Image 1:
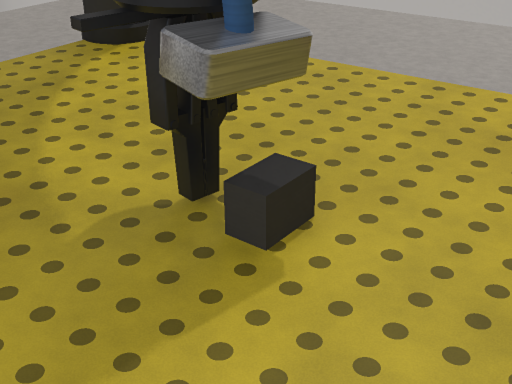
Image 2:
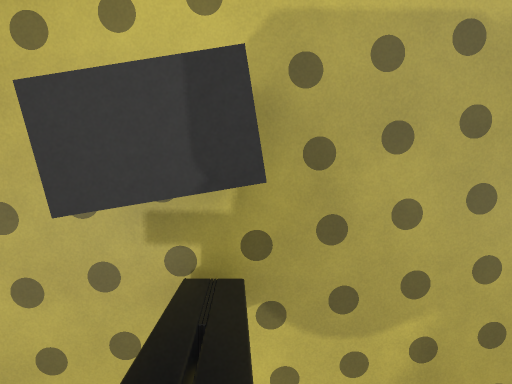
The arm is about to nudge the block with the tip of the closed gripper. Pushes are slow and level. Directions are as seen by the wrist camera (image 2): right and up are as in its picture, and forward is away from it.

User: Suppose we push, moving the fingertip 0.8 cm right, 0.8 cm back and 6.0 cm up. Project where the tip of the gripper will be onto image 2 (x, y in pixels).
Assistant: [235, 118]

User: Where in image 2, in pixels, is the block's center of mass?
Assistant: [168, 138]

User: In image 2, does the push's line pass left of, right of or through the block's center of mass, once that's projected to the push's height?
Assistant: Right of it

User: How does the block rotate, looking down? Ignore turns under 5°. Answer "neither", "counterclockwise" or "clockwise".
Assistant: counterclockwise
